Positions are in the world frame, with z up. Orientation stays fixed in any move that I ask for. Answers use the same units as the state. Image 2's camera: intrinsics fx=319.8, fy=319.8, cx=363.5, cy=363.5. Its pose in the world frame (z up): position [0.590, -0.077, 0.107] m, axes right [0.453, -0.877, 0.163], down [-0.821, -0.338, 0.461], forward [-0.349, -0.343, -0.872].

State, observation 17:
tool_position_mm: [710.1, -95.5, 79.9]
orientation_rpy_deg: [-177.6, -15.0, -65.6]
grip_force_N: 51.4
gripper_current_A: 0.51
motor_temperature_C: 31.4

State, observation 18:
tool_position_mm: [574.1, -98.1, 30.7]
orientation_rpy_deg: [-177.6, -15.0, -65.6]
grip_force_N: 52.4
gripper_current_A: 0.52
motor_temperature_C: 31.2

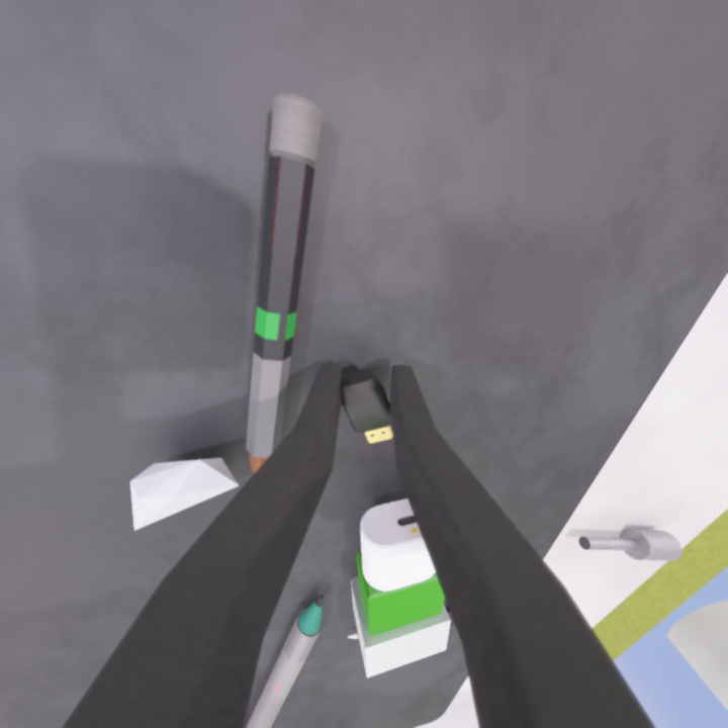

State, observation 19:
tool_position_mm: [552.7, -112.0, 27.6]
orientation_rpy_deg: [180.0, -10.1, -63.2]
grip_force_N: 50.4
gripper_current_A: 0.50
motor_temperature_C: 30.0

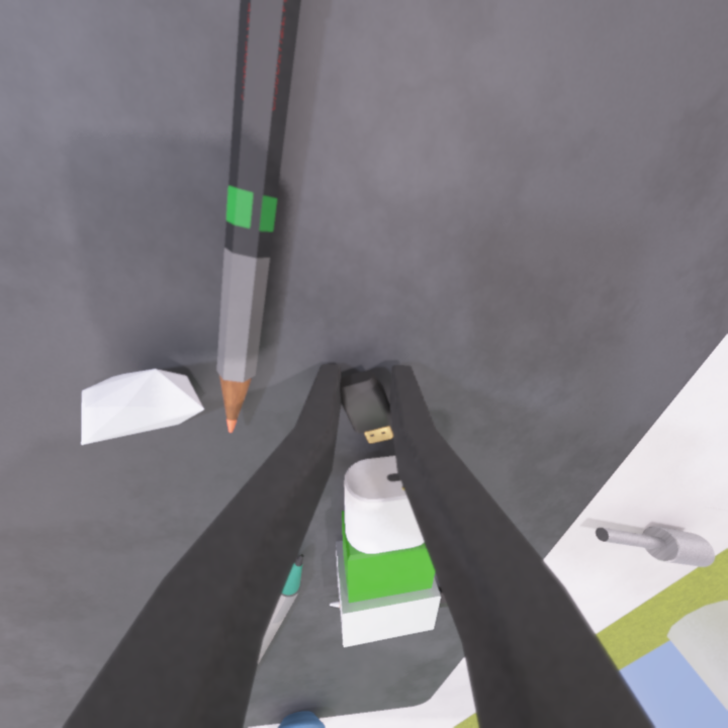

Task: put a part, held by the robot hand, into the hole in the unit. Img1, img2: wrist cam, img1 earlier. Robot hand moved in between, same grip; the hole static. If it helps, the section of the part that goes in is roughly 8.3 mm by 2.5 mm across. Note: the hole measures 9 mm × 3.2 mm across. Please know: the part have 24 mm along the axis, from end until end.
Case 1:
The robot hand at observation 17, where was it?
[710.1, -95.5, 79.9]

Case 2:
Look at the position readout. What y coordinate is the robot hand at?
-112.0

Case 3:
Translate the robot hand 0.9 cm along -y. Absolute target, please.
[552.7, -121.0, 27.6]

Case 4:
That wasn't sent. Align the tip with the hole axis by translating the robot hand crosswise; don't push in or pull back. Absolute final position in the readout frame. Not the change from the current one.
[554.9, -116.4, 36.1]
